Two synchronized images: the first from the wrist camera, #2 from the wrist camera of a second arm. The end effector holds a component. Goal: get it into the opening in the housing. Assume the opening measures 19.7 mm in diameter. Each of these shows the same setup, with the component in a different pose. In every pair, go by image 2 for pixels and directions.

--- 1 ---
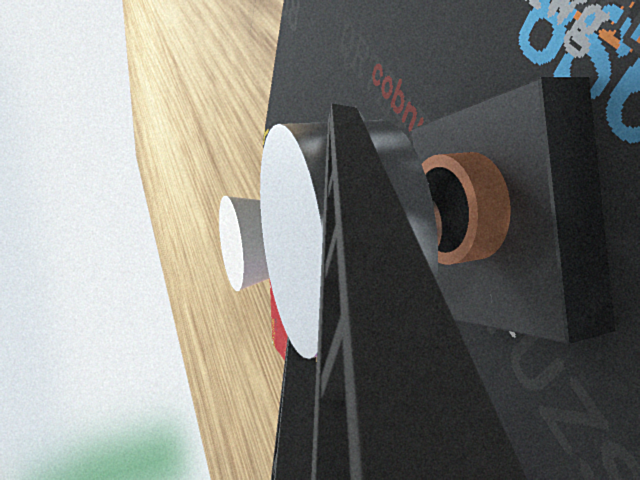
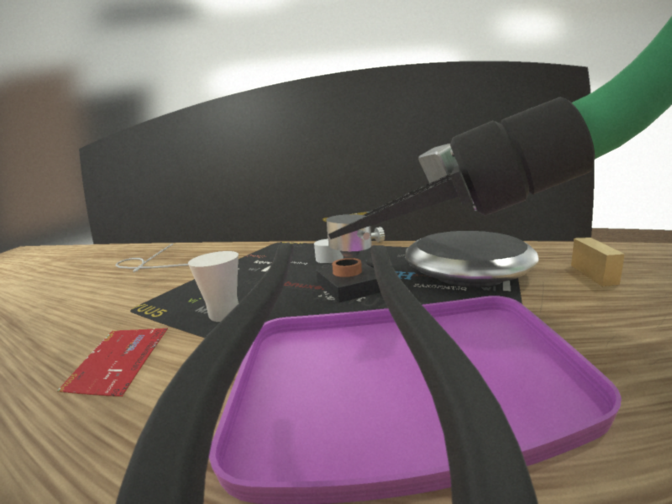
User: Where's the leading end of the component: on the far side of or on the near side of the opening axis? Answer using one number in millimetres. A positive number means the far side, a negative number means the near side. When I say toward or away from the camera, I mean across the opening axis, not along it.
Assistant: -1.1

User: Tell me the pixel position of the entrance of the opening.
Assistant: [346, 262]

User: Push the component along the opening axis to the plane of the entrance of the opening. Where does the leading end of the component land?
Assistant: [351, 262]

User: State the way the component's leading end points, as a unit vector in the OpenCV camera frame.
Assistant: [0.08, 0.96, 0.27]

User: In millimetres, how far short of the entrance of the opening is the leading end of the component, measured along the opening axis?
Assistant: 7.4 mm

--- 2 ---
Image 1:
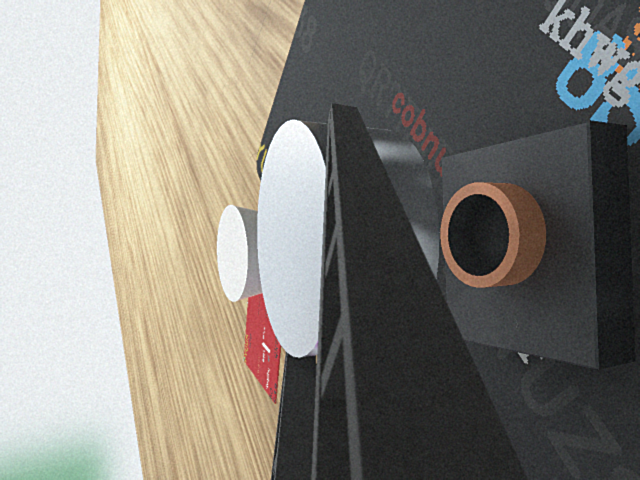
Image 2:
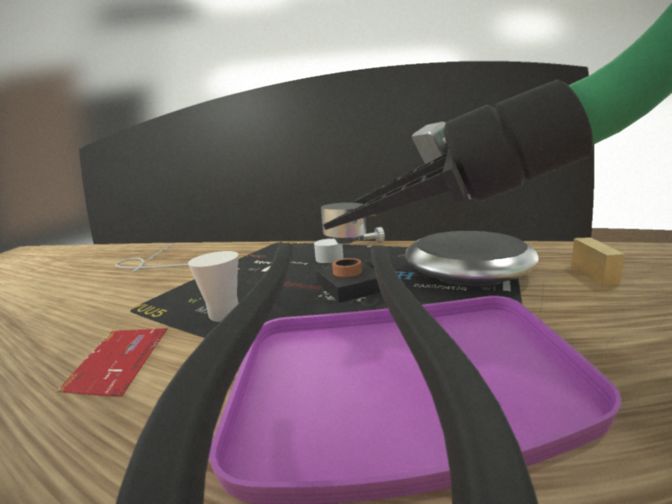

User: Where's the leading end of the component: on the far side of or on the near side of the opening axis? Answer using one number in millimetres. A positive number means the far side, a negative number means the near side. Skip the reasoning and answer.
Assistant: 0.1

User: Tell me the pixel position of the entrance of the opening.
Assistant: [346, 262]

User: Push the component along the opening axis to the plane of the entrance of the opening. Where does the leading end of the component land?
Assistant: [346, 262]

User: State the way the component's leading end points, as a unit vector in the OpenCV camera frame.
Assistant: [0.08, 0.96, 0.26]

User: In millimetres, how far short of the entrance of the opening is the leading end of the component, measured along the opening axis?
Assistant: 18.2 mm

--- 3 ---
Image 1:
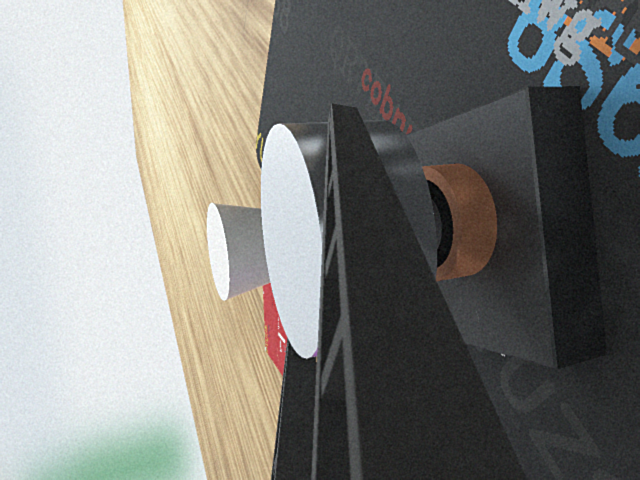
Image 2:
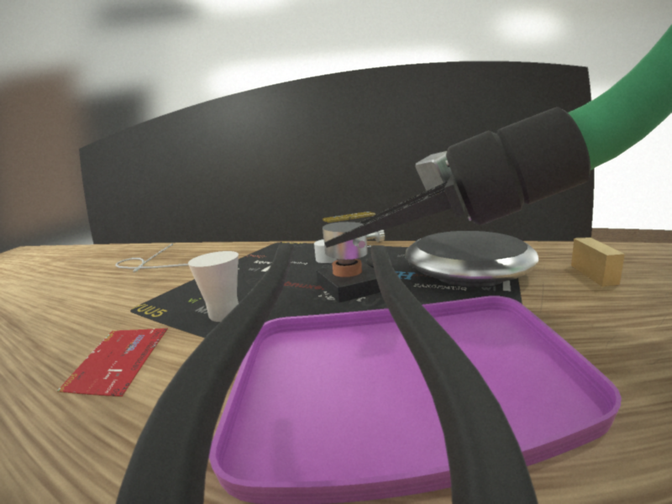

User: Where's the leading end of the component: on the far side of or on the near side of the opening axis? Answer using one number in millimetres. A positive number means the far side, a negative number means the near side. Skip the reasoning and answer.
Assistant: 0.0

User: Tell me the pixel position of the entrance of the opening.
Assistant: [346, 262]

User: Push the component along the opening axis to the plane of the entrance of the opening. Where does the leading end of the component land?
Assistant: [346, 262]

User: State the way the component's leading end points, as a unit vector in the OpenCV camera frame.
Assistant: [0.09, 0.96, 0.27]

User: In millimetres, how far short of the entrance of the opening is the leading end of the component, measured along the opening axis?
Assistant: 0.7 mm

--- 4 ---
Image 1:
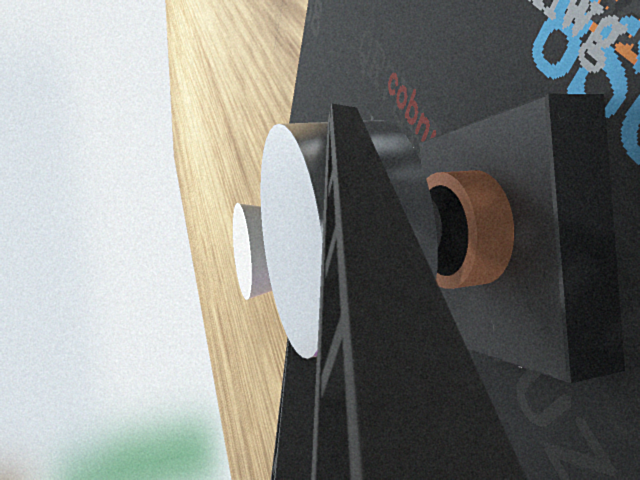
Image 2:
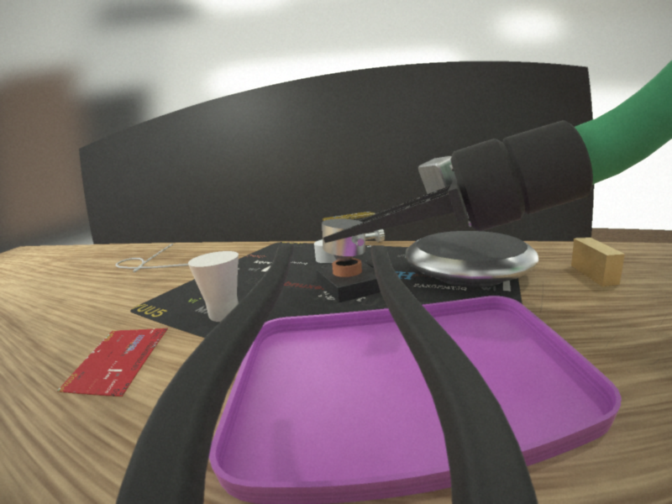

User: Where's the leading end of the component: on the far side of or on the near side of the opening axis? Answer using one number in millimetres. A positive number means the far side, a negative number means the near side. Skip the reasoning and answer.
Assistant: 0.8

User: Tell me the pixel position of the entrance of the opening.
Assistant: [346, 262]

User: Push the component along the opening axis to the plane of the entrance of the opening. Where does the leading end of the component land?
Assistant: [343, 262]

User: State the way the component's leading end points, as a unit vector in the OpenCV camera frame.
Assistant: [0.01, 0.96, 0.27]

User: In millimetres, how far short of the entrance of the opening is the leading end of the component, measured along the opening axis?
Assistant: 3.4 mm
